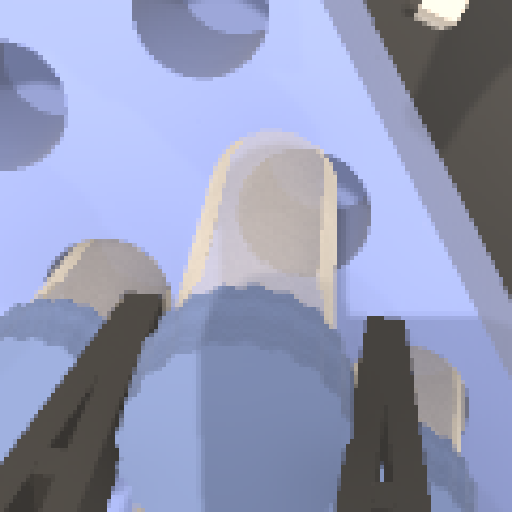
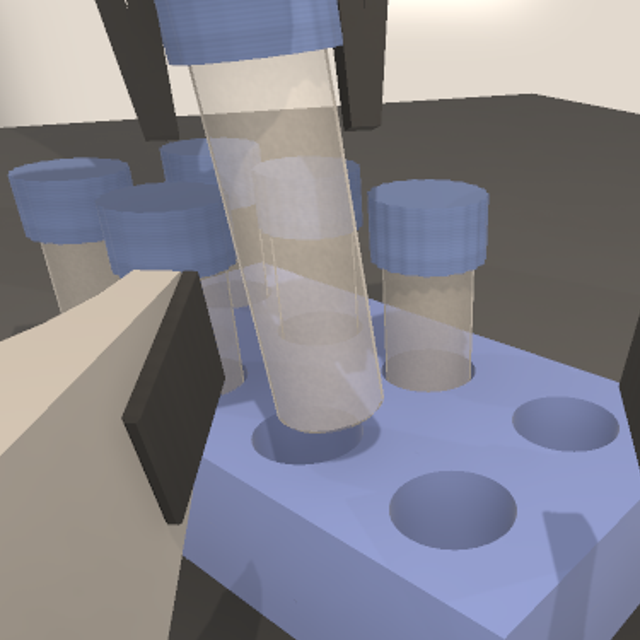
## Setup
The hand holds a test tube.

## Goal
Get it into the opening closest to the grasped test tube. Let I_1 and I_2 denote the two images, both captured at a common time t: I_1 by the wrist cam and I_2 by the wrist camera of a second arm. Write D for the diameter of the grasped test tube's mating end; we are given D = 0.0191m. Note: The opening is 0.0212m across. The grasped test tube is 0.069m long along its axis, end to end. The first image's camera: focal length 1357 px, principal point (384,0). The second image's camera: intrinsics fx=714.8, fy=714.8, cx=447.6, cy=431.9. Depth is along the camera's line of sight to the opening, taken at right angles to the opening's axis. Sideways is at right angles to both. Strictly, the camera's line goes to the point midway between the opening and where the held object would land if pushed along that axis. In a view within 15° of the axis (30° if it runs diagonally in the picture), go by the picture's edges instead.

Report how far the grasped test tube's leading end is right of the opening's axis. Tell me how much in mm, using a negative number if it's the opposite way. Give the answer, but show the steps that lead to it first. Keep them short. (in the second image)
Tip at (331,407), opening at (308,433)
Gap along the axis ≈ 8.6 mm
Pushed straight in, it lands at (335,448)
Its miss has a component of 25.7 px right
Scale that way ≈ 5.39 px/mm
Offset = 25.7 / 5.39 = 4.8 mm
Answer: +4.8

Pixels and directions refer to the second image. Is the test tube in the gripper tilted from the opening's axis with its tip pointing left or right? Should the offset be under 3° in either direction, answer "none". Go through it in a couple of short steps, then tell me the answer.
Tip at (331,407)
50 mm back along its center line: (268,105)
If it were straight, that would be at (306,103)
The difference has a component of 37.7 px left
At about 7.16 px/mm, that's 37.7 / 7.16 = 5.3 mm
Its tail end leans asin(5.3 / 50) = 6° that way, so its tip points right
Answer: right

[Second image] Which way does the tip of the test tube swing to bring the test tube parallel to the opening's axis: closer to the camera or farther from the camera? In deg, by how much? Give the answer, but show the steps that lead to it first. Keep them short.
If it were straight, the test tube would be seen about 60° from end-on
It's seen about 62° from end-on
Its tail end leans 62 - 60 = 2° farther from the camera, so its tip points closer to the camera
Answer: farther, 2°

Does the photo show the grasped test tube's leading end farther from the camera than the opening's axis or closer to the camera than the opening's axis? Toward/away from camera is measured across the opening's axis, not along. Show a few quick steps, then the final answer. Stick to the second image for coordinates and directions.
The second image: tip at (331,407), opening at (308,433)
The first image: tip at (274,188), opening at (304,213)
Let g be the gap along the axis, d the offset away from the second image's camera, and s the offset to the right in the second image
s ≈ 4.8 mm
In the second image it looks 4.1 mm out along the axis: 0.85 g + 0.52 d - 0.01 s = 4.1
In the first image it looks -1.9 mm out along the axis: 0.37 g + 0.92 d + 0.11 s = -1.9
Solving: g = 8.6 mm, d = -6.1 mm
Answer: closer
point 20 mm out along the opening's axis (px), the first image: (285,262)
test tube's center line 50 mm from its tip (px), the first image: (249,354)
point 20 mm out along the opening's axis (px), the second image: (297,337)
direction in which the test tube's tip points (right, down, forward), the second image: [0.10, 0.85, 0.52]
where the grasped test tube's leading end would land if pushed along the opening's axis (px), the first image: (283,169)
